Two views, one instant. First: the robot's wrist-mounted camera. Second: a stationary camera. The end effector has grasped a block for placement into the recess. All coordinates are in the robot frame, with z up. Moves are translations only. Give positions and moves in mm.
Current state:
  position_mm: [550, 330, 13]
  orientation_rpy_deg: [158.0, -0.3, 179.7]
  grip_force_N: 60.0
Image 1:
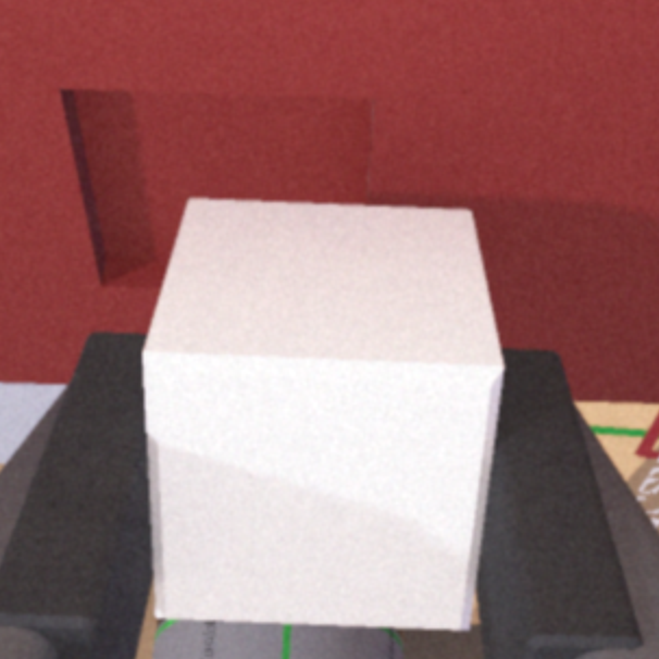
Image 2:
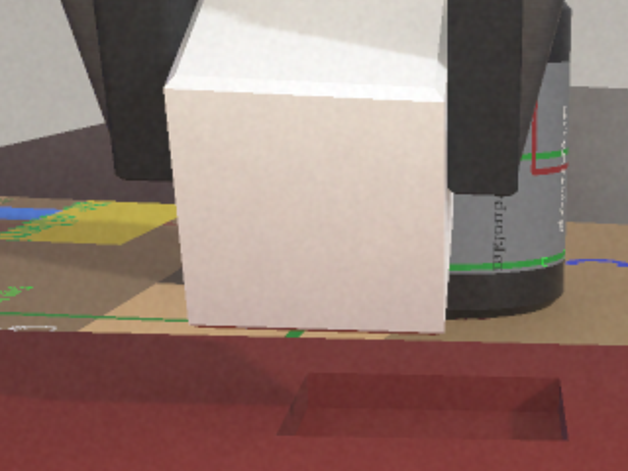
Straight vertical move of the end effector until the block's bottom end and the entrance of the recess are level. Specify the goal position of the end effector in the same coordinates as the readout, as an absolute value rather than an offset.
[550, 330, -2]
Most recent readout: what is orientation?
[158.0, -0.3, 179.7]
